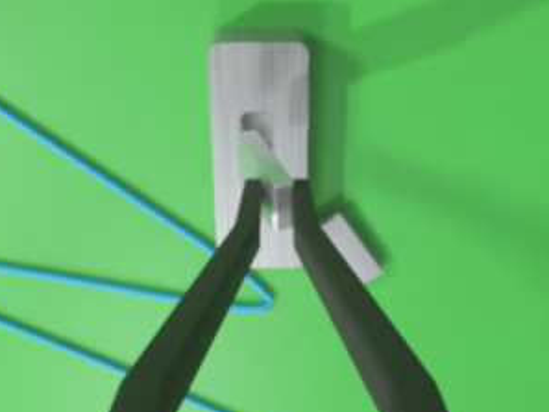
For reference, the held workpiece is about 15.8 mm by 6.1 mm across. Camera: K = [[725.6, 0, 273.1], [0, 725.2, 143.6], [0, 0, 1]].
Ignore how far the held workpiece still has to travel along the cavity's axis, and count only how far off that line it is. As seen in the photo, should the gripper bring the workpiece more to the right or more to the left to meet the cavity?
It should bring it more to the right.

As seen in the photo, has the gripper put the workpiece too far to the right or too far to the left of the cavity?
It has put it too far to the left.

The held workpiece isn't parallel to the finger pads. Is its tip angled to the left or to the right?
Left

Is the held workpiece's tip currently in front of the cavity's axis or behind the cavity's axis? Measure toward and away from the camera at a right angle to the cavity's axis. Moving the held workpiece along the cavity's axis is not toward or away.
In front

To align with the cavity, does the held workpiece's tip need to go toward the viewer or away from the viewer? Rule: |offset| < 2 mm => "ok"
Away

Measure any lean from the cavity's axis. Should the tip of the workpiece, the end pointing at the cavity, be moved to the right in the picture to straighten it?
Yes

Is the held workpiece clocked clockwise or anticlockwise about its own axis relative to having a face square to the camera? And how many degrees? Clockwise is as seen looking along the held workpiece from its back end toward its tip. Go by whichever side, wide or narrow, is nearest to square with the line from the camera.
28° clockwise
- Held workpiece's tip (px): (246, 151)
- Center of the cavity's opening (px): (257, 140)
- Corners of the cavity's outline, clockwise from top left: (242, 114), (271, 114), (272, 166), (243, 166)
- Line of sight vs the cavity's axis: 26°
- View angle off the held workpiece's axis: 34°
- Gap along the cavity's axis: 17 mm
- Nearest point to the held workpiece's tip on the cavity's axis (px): (256, 164)
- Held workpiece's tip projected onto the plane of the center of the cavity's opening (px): (247, 129)
